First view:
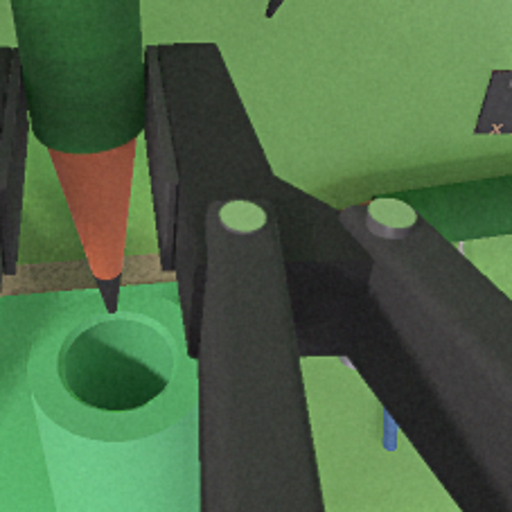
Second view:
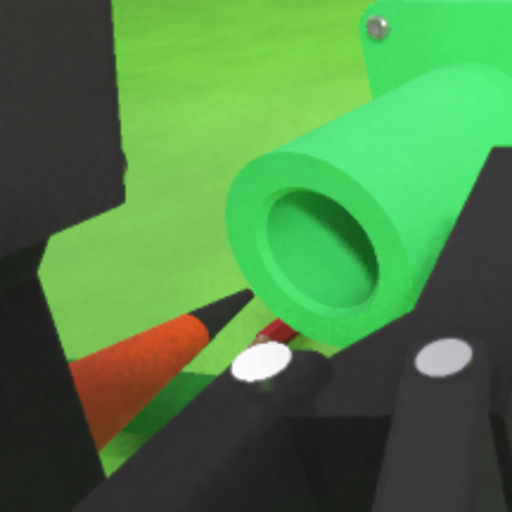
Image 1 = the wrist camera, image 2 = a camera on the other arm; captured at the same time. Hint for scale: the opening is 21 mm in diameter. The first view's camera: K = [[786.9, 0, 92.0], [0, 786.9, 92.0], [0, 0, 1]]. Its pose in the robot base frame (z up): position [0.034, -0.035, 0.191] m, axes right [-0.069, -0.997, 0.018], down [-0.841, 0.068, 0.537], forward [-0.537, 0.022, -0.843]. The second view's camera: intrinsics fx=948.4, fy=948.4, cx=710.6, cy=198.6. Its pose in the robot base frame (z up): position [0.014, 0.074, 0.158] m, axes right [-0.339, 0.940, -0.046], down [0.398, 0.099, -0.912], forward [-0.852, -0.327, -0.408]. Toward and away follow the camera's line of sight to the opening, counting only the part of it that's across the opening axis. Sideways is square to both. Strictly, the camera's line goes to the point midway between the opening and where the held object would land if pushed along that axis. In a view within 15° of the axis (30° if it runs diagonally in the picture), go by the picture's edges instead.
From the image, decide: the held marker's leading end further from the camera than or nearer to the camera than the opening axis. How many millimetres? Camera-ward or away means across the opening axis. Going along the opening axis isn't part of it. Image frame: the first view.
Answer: Nearer, 1 mm

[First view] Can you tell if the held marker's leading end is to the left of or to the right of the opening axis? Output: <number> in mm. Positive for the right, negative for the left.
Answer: 0
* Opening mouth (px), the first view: (117, 358)
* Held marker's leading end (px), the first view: (112, 310)
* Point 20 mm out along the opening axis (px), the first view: (108, 284)
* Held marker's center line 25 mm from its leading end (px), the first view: (99, 203)
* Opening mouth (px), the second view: (316, 254)
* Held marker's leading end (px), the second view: (249, 293)
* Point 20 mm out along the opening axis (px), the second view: (221, 318)
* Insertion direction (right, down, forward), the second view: [0.31, -0.40, 0.86]
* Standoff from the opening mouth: 14 mm
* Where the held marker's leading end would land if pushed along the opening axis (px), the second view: (315, 249)
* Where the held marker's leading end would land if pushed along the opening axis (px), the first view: (118, 362)

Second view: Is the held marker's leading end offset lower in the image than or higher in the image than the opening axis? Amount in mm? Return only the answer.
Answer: Higher, 1 mm
